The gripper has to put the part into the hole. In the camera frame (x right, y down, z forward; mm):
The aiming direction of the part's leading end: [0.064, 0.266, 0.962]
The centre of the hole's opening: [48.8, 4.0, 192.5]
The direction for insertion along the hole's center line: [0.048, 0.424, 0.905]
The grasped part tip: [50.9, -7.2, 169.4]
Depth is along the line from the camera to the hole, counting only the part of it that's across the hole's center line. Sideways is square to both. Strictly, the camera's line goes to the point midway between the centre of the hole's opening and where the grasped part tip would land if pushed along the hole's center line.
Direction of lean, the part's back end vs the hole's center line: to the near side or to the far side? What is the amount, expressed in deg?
9° to the near side

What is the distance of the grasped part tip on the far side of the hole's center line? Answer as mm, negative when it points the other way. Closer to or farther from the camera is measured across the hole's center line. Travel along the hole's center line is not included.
1.9

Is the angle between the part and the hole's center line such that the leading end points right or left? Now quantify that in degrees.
4° left

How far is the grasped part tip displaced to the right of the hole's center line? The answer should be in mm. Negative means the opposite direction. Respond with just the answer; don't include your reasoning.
2.8
